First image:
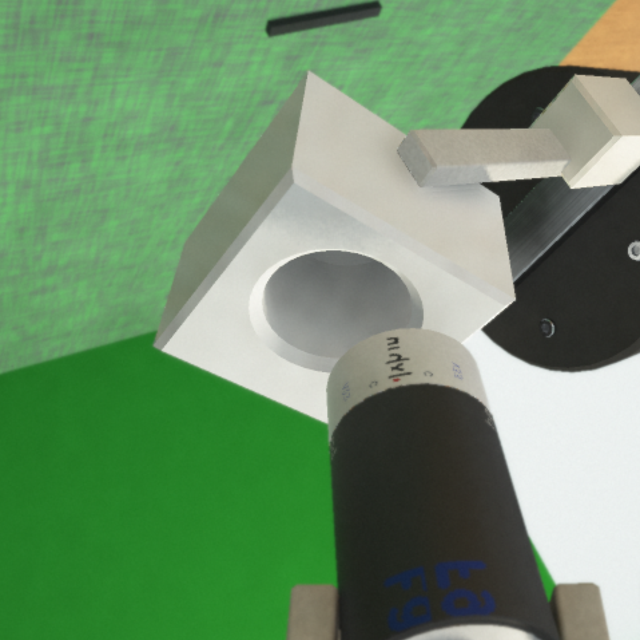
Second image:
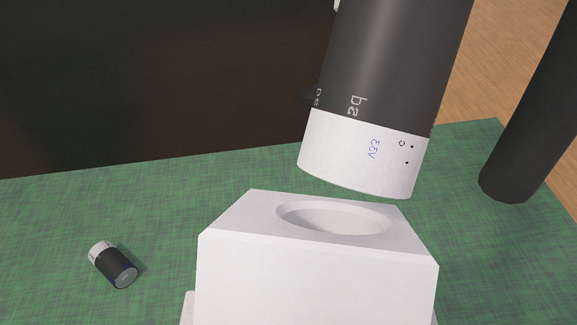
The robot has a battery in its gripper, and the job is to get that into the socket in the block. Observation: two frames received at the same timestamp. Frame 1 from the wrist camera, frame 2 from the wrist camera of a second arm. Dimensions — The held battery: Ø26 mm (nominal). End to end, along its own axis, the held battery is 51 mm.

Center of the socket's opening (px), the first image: (336, 316)
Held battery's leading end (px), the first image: (403, 387)
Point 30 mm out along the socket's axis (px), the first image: (325, 460)
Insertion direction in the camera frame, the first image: [0.00, -0.70, 0.72]
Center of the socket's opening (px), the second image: (332, 215)
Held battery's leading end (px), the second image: (352, 179)
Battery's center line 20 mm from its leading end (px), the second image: (378, 91)
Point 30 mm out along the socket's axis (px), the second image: (345, 99)
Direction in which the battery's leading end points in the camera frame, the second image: [-0.25, 0.95, 0.17]
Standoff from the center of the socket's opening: 12 mm
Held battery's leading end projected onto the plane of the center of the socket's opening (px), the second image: (346, 230)
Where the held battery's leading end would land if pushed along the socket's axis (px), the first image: (403, 335)

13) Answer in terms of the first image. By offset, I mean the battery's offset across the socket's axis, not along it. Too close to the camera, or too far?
Too far.

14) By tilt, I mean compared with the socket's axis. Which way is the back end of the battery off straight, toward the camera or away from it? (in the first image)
Toward the camera, by 7.5°.

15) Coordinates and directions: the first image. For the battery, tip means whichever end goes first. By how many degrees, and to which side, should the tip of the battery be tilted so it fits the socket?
6.1° to the right

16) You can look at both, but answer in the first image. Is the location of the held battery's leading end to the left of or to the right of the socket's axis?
Right

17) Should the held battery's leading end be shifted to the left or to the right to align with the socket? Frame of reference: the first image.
Left

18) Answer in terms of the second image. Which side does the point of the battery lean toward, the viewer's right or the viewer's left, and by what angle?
The viewer's left, 9.6°

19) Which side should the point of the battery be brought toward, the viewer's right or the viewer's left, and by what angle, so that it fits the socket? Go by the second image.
The viewer's right, 9.6°
